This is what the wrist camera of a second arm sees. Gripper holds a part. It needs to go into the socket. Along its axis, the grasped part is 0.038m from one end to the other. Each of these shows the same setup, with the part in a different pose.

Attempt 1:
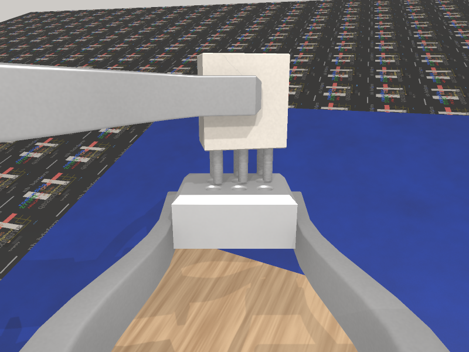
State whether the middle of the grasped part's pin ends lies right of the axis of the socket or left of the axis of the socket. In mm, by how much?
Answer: Right, 0.5 mm
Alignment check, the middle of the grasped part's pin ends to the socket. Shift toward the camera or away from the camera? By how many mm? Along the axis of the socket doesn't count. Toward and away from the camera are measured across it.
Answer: Toward, 4.6 mm
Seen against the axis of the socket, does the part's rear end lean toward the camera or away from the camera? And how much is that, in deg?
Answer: 0°

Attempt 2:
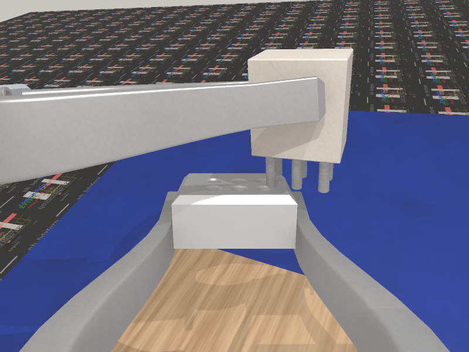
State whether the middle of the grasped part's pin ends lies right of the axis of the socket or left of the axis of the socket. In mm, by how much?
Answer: Right, 18.9 mm
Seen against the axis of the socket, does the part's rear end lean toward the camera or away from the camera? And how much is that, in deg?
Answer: Toward, 11°

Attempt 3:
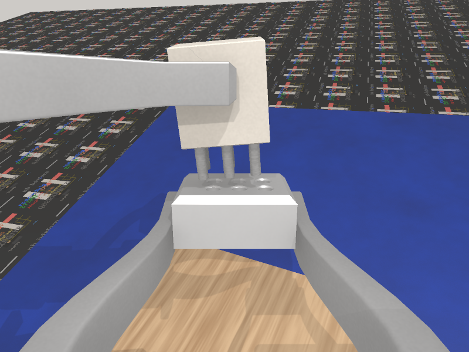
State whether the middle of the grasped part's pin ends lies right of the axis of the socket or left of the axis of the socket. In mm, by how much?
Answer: Left, 2.9 mm
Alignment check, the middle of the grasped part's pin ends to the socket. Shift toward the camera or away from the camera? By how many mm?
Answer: Toward, 0.1 mm
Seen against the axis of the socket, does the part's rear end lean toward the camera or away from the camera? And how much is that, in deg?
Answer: Toward, 7°

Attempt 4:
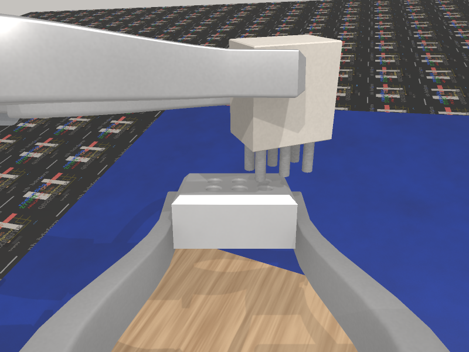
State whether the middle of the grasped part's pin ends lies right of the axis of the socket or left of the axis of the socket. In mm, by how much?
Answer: Right, 12.2 mm
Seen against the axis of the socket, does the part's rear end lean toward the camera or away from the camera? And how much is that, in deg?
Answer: Toward, 11°

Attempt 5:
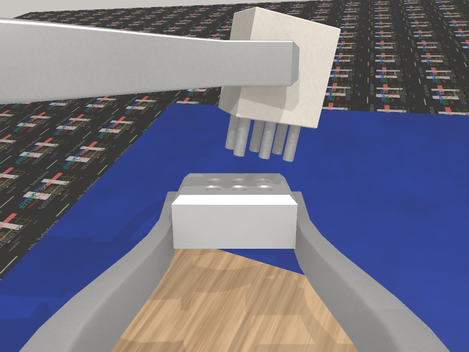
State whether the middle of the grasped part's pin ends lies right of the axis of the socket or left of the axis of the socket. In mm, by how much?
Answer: Right, 6.0 mm
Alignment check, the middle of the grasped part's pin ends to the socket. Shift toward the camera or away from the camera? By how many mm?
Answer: Away, 1.8 mm
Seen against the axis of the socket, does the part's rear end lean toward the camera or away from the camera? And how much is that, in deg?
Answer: 0°

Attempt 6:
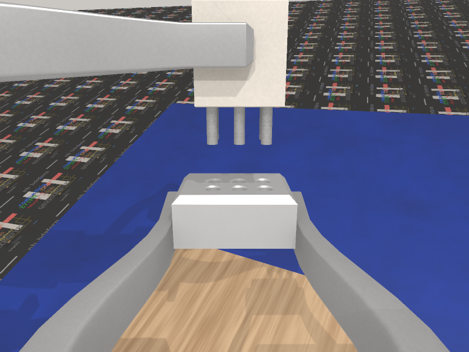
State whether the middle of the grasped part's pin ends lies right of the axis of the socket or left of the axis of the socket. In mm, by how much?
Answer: 0.0 mm
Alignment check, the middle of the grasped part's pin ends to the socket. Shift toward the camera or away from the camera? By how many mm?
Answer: 0.0 mm
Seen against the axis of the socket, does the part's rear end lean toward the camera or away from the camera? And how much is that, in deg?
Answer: 0°

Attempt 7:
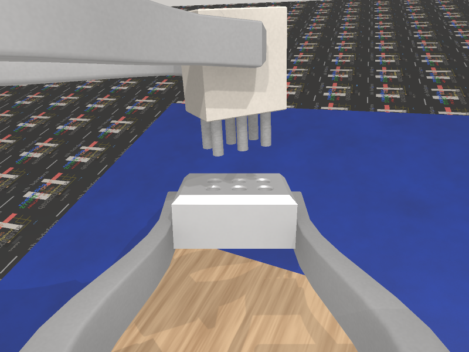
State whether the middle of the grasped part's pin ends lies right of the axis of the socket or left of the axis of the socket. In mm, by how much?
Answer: Left, 0.7 mm
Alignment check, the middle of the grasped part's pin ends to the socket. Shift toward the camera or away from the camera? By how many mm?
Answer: 0.0 mm
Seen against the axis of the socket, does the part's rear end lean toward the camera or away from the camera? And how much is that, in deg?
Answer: Toward, 6°

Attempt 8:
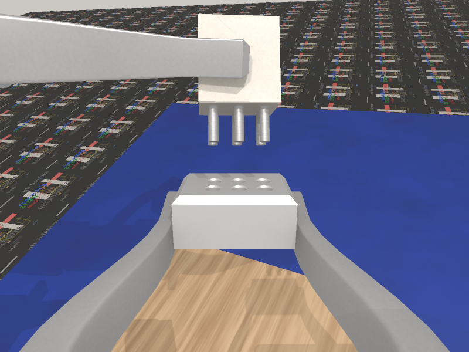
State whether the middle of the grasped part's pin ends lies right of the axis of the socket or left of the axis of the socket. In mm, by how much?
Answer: Left, 0.3 mm
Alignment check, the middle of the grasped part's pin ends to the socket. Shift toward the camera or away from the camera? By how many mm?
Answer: Toward, 5.5 mm
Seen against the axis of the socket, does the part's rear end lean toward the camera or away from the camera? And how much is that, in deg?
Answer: Away, 19°
